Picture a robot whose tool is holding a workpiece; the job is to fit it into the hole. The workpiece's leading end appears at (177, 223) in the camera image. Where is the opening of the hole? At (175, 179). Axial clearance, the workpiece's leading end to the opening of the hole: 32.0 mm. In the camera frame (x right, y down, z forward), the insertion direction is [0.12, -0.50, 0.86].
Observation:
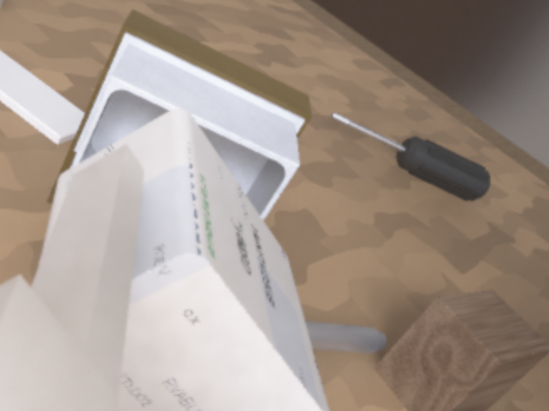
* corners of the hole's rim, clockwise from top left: (114, 84), (291, 168), (230, 263), (67, 189)
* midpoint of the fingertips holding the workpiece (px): (190, 287)
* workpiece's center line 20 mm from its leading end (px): (180, 279)
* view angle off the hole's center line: 29.3 degrees
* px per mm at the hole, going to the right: 3.7
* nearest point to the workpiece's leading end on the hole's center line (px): (161, 245)
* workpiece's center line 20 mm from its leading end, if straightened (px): (167, 276)
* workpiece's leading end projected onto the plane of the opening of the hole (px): (190, 159)
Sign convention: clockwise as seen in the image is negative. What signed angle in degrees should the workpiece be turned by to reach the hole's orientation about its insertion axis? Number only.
33.3
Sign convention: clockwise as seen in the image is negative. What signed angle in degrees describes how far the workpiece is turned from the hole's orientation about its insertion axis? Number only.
-33.3
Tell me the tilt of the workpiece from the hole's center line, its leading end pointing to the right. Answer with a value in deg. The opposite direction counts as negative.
-8.2
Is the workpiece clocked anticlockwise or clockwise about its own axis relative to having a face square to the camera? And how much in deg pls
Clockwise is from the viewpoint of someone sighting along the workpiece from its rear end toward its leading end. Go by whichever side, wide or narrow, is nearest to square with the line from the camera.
29.2 degrees anticlockwise
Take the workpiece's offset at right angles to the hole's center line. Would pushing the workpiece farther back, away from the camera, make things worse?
No
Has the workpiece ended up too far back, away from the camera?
No
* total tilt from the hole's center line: 8.2 degrees
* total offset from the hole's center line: 7.3 mm
